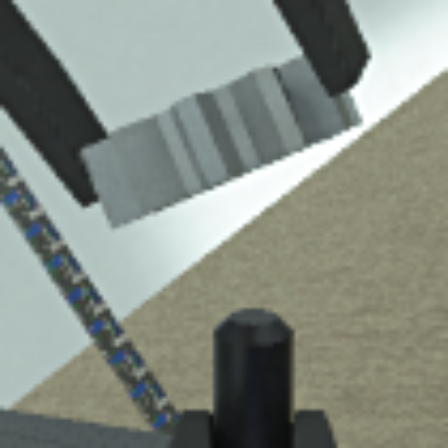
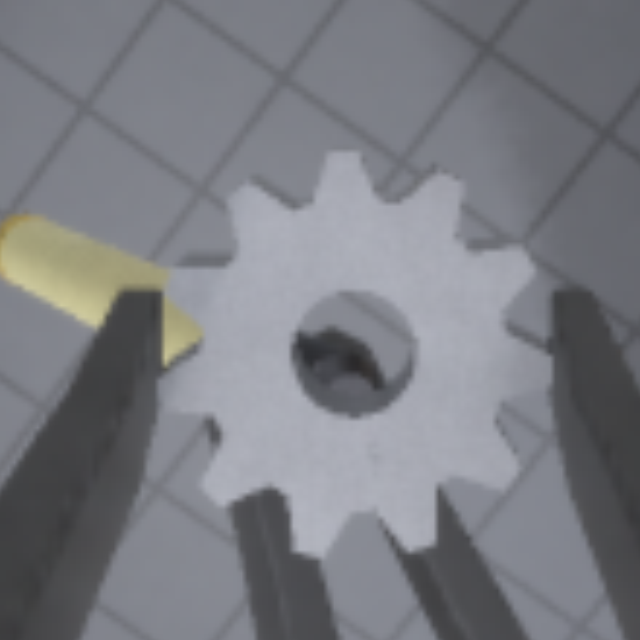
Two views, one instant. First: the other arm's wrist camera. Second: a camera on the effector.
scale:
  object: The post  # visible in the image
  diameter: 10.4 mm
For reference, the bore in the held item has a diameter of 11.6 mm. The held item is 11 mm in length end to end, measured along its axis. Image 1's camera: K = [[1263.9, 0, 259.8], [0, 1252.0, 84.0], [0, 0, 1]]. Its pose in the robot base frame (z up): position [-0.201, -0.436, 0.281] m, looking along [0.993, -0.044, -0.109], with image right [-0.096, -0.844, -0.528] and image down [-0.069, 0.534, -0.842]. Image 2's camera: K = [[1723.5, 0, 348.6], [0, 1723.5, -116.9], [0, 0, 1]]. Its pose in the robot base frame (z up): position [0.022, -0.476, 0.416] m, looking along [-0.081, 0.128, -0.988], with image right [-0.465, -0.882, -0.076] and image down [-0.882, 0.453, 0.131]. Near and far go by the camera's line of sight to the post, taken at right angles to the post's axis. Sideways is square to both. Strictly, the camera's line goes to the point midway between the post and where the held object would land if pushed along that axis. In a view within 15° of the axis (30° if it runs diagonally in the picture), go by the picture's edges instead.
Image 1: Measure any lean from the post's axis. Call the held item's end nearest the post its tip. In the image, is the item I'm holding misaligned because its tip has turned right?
Yes

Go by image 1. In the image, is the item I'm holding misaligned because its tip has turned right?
Yes

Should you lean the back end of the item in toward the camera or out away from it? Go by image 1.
toward

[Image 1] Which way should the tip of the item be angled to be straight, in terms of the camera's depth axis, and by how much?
Away from the camera, 13°

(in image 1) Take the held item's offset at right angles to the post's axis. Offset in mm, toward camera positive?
-12.5 mm

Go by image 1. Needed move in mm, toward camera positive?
12.5 mm

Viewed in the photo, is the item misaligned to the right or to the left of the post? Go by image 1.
Left

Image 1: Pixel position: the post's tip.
x=253, y=316

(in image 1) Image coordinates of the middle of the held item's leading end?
x=238, y=176

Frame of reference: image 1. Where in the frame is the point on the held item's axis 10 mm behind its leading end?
x=209, y=109

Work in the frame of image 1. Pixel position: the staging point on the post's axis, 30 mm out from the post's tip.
x=252, y=85

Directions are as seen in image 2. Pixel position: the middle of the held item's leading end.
x=354, y=334

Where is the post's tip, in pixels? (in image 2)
x=349, y=404

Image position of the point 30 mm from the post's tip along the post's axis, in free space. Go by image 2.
x=488, y=471

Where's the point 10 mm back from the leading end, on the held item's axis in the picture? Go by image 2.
x=354, y=351

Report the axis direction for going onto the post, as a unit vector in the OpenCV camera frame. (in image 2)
[-0.43, 0.07, 0.90]

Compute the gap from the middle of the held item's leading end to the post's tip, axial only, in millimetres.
15.6

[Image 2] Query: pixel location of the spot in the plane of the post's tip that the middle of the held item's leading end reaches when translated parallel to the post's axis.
x=291, y=309

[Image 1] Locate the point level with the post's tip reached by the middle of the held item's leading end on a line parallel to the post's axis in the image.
x=238, y=287
